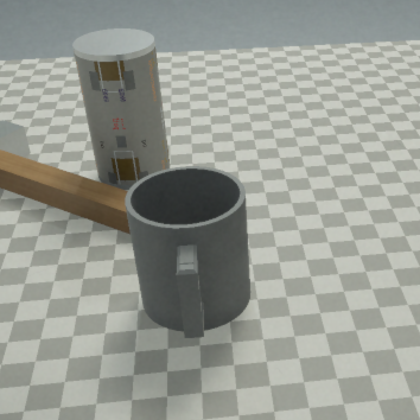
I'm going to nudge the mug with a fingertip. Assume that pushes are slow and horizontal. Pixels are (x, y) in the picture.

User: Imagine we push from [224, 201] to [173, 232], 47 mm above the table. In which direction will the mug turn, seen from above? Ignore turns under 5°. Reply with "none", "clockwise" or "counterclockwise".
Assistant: counterclockwise

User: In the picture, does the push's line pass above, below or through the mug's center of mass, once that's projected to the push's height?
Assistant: Above it

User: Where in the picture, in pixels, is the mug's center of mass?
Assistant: [192, 260]

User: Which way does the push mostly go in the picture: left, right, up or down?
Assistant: left
